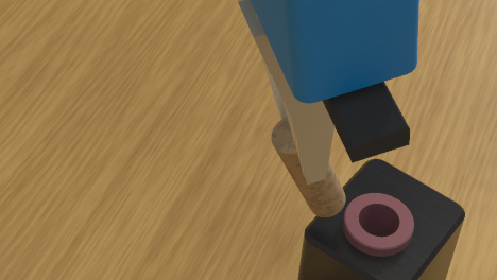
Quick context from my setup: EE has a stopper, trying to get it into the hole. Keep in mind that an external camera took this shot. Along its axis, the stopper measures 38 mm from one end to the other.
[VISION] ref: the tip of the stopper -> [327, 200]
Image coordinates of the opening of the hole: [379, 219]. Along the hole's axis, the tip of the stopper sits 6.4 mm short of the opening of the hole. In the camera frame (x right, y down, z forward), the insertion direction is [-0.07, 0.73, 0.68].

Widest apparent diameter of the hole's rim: 42 px
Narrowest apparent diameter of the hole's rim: 32 px
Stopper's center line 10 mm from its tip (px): [318, 184]
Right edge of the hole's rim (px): [399, 224]
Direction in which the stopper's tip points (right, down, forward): [0.28, 0.60, 0.75]
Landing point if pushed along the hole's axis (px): [325, 213]
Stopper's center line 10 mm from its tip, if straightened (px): [330, 179]
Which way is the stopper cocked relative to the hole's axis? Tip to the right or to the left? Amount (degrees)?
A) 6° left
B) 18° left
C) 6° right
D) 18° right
D
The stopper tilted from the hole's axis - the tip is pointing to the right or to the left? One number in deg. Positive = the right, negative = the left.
+18
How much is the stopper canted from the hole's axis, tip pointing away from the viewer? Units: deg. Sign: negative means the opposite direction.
+12
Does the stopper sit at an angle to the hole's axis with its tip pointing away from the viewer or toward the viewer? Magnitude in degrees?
12° away
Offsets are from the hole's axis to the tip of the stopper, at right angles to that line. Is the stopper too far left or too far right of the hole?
left
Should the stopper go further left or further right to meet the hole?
right
